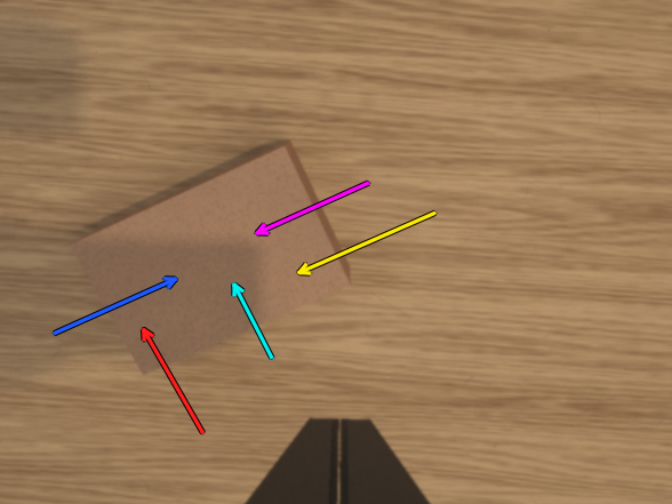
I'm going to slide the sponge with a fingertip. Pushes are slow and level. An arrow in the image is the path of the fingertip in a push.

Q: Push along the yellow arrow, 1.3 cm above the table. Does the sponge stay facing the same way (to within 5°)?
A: No.
